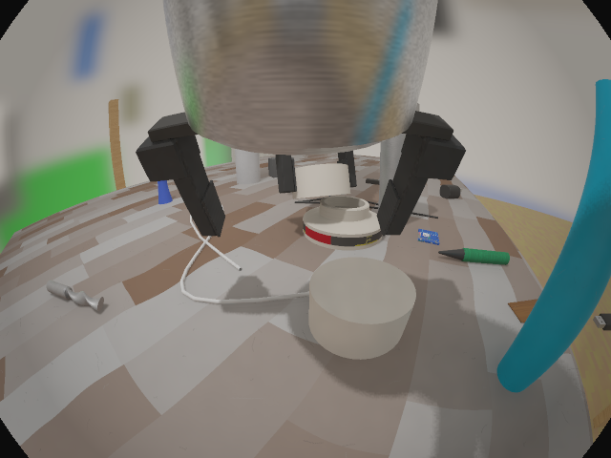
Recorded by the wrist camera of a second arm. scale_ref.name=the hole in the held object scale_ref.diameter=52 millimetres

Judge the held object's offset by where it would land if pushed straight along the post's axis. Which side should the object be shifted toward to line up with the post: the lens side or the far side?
the far side
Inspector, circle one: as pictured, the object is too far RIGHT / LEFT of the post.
Left
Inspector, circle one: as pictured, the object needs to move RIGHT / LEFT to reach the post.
Right
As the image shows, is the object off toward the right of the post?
No
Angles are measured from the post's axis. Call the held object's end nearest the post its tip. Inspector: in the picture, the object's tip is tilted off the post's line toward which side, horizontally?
Right
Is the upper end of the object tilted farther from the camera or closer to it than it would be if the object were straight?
farther
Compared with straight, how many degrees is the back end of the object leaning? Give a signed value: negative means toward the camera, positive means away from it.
+14°
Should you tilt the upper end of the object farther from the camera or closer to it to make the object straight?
closer
